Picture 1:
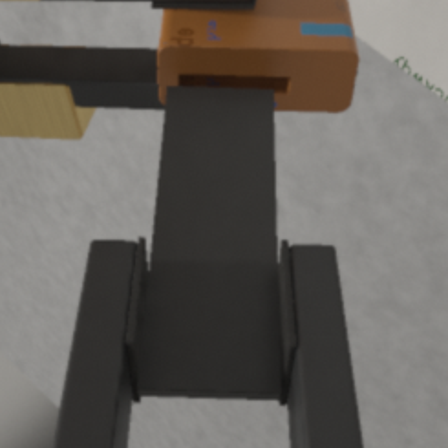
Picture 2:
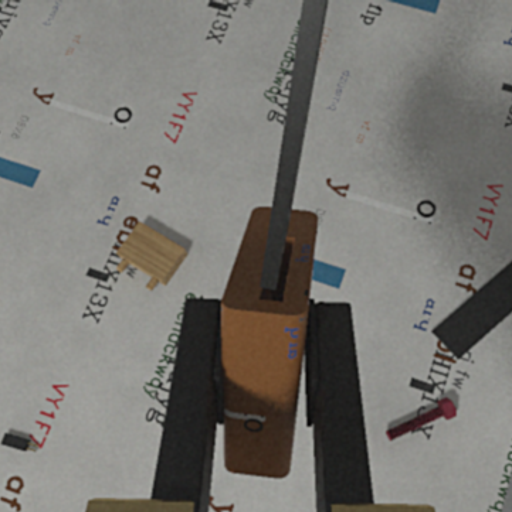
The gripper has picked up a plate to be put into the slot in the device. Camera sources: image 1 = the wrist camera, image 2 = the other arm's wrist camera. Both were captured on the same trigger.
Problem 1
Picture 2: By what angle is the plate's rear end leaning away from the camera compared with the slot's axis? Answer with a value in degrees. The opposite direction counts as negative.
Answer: -1

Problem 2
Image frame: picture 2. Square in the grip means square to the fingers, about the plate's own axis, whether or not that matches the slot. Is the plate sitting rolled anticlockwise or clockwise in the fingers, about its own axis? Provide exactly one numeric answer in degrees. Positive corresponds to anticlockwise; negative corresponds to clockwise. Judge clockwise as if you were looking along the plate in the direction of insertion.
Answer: 0

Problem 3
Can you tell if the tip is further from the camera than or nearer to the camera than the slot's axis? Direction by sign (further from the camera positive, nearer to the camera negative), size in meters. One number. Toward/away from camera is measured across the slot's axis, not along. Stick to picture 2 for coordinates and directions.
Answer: -0.003

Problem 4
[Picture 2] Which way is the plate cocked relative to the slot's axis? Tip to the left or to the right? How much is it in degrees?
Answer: 5° left
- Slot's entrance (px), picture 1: (233, 84)
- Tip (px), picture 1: (220, 92)
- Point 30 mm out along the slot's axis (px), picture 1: (233, 160)
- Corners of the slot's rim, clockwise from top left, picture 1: (177, 74), (289, 77), (288, 94), (178, 91)
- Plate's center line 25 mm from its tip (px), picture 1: (217, 164)
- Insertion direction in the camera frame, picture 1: [0.01, -0.78, 0.62]
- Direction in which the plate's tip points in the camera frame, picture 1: [0.02, -0.84, 0.54]
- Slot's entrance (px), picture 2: (278, 266)
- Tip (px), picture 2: (275, 256)
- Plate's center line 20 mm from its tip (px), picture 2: (288, 172)
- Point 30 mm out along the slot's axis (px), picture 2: (286, 138)
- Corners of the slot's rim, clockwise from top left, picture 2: (274, 236), (294, 238), (282, 301), (259, 298)
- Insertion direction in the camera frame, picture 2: [-0.06, 0.78, 0.63]
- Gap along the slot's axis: 0.005 m
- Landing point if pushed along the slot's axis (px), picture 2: (274, 273)
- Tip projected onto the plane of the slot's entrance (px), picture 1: (220, 82)

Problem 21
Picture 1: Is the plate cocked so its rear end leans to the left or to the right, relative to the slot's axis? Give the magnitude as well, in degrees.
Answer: 1° left
